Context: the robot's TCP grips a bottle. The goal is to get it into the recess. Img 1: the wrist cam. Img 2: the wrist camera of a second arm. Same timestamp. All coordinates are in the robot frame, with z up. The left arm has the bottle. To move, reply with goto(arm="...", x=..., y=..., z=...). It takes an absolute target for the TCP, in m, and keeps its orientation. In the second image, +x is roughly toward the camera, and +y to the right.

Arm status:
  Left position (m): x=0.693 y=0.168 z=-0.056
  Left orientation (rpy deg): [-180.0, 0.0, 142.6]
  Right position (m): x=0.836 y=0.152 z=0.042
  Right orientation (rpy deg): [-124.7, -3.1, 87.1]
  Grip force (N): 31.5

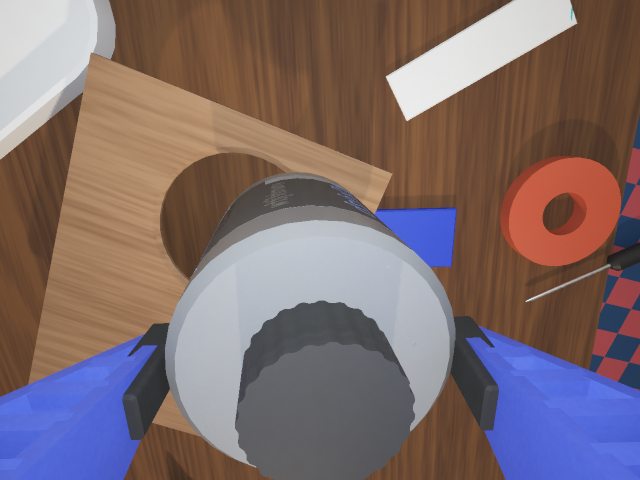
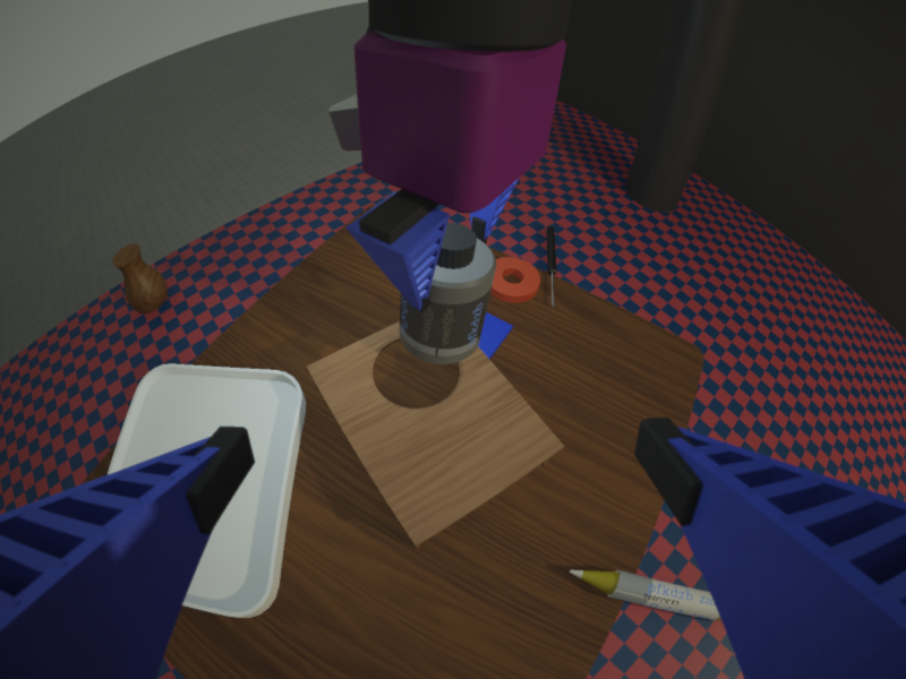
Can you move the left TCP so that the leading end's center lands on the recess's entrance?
goto(arm="left", x=0.709, y=0.153, z=-0.069)
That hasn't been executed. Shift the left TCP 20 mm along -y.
goto(arm="left", x=0.693, y=0.148, z=-0.056)
